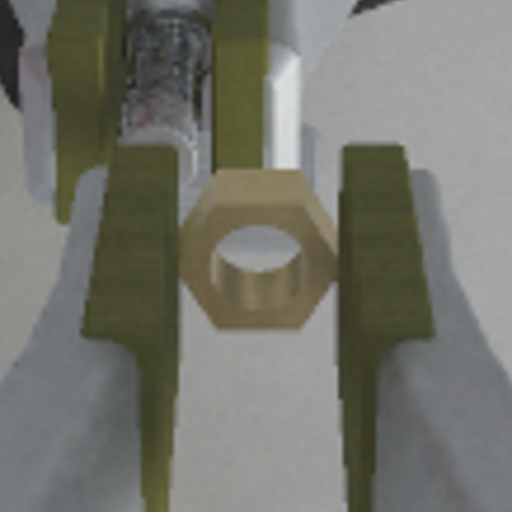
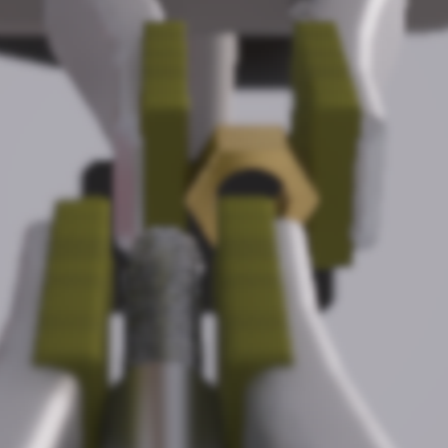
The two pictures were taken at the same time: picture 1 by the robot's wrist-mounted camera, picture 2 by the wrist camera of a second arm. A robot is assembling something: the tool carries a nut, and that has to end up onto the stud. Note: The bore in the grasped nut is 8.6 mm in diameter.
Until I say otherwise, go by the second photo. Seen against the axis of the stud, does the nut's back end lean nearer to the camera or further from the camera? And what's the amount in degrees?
0 degrees
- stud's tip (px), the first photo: [156, 162]
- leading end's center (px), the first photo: [258, 230]
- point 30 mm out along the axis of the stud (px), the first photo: [136, 329]
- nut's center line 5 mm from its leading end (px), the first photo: [258, 258]
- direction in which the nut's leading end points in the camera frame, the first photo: [-0.01, -0.46, 0.89]
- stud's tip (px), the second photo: [162, 259]
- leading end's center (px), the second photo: [251, 201]
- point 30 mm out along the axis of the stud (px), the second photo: [162, 142]
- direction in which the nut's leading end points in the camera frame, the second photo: [0.00, 0.44, -0.90]
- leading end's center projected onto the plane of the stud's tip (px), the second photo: [257, 249]
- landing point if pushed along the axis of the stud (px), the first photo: [259, 174]
